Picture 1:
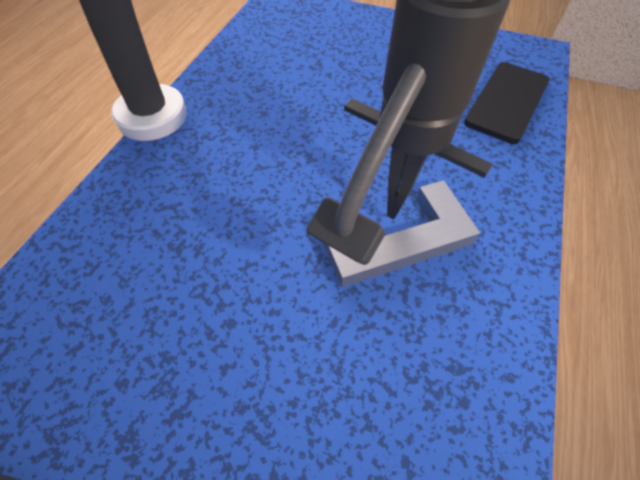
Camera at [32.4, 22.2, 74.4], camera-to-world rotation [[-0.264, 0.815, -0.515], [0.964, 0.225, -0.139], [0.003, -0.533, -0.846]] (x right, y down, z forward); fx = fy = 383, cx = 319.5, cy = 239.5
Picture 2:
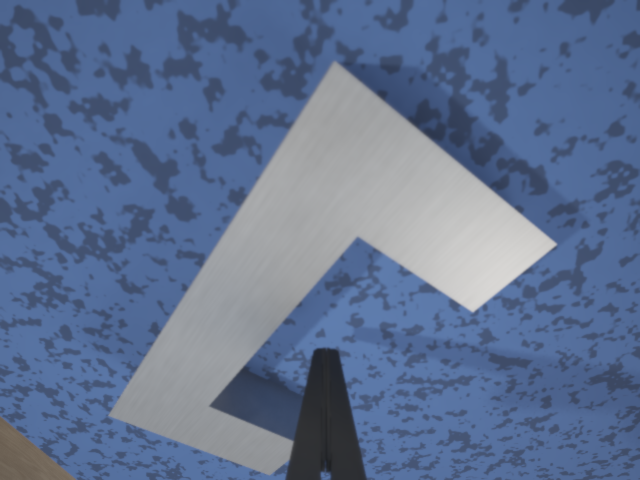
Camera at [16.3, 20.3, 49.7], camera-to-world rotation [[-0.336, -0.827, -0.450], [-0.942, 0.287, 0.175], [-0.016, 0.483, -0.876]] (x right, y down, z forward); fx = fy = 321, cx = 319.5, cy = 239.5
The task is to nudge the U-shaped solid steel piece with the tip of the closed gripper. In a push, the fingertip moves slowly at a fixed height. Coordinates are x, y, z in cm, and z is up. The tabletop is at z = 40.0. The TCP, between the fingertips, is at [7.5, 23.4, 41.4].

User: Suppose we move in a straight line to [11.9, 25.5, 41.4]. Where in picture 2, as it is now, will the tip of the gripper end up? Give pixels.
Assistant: [215, 275]

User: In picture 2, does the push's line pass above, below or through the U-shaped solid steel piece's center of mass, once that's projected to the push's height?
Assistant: Through it

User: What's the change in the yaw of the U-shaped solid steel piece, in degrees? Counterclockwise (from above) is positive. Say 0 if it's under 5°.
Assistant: 0

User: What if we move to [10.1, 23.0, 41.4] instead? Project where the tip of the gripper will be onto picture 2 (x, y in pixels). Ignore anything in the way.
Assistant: [311, 297]

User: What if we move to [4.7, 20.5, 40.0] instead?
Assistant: [410, 356]
